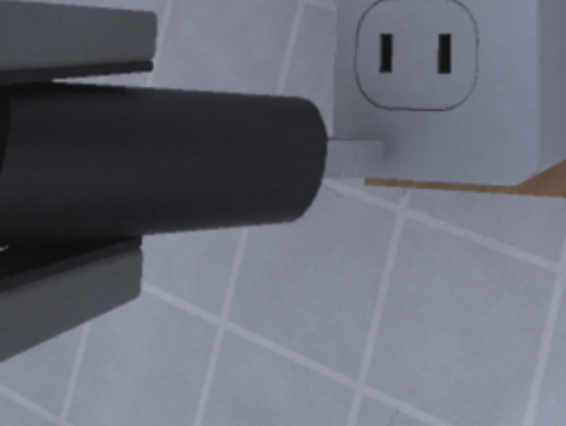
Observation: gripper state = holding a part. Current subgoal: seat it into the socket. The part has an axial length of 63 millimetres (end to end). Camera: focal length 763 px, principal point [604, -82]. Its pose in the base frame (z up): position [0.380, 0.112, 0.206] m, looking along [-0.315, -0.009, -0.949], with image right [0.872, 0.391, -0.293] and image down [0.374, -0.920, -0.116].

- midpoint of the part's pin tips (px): [358, 156]
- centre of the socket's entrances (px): [415, 53]
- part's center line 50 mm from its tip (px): [60, 158]
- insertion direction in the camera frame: [0.29, 0.12, 0.95]
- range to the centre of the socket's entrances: 15.4 cm
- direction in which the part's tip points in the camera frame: [0.55, 0.24, 0.80]
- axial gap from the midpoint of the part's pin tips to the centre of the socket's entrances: 4 mm
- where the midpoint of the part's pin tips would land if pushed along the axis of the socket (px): [371, 152]
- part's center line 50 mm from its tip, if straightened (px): [120, 227]
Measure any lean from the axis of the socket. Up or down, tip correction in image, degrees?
Up 11°
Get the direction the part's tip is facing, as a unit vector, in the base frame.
[0.32, -0.01, -0.95]
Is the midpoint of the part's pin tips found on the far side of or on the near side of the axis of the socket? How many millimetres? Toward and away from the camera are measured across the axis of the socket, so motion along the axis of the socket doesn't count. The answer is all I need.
far side, 13 mm
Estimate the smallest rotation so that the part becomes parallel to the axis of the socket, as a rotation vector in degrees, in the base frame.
[1, 19, 0]
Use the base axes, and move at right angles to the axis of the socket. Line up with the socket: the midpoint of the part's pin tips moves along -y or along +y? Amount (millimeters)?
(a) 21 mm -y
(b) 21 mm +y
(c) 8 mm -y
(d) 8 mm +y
b
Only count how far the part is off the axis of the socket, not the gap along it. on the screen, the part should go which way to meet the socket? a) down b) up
b
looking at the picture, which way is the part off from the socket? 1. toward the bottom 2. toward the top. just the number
1
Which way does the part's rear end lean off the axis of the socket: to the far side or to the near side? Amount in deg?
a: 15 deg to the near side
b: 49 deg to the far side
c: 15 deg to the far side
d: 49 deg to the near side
c
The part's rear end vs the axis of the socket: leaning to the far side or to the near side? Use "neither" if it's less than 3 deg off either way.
far side
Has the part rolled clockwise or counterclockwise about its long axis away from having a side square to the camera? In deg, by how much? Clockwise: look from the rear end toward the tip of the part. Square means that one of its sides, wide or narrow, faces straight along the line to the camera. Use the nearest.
clockwise, 4 deg
